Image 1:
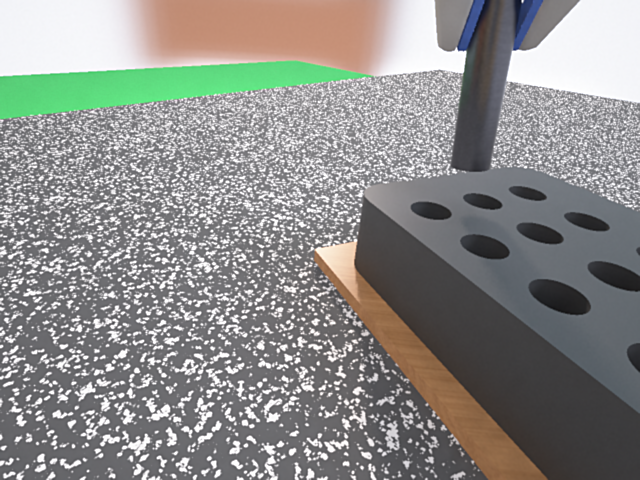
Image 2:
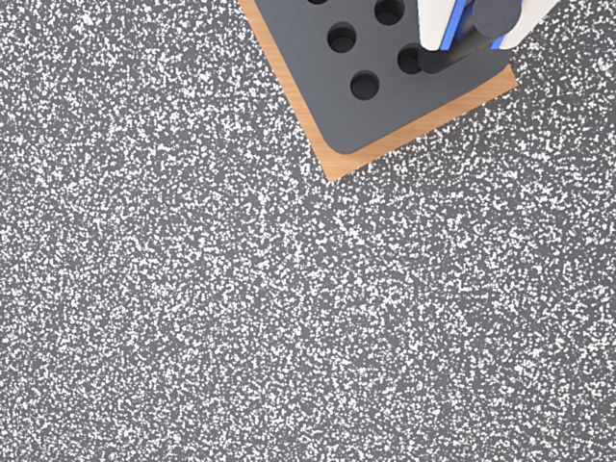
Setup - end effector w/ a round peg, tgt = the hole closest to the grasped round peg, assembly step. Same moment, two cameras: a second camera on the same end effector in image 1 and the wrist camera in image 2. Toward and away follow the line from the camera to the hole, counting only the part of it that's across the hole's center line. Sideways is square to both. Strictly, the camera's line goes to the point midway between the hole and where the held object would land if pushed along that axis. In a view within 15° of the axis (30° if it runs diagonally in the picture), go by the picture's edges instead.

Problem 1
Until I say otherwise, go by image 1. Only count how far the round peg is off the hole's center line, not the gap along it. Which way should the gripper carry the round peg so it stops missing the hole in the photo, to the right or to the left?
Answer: It should carry it to the right.

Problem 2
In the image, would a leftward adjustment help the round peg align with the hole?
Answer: No

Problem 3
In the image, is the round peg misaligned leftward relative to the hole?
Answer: Yes

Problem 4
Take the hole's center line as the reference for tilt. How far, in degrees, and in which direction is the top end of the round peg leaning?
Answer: 6° to the left

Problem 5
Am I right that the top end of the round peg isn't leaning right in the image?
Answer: Yes

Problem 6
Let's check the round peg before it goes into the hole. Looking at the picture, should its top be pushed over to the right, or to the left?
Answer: Right

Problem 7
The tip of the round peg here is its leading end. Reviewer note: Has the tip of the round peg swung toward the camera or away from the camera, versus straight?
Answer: The tip has swung 2° toward the camera.
